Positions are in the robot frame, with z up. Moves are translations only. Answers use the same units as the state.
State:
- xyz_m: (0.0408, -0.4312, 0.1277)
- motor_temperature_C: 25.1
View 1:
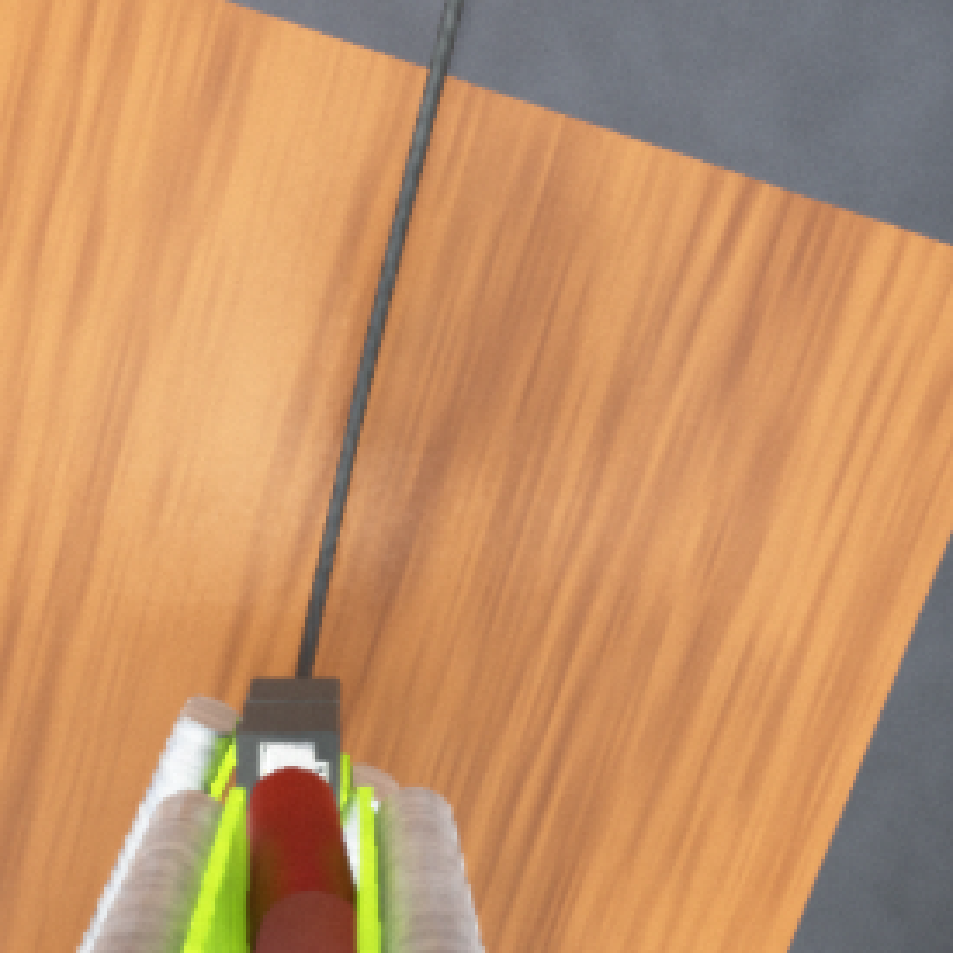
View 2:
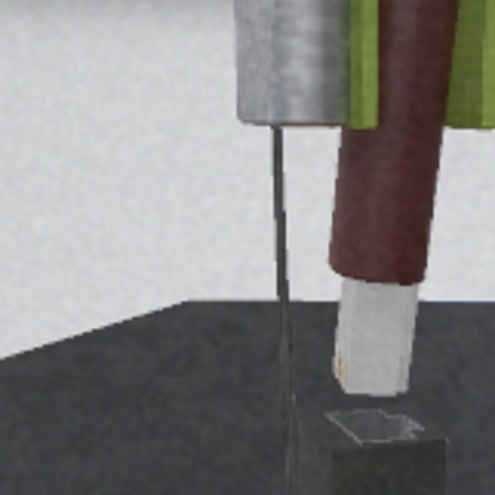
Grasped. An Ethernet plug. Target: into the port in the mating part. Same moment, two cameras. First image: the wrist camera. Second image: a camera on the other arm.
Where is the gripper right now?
(0.0408, -0.4312, 0.1277)
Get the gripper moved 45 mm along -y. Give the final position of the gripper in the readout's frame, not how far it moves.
(0.0408, -0.4762, 0.1277)
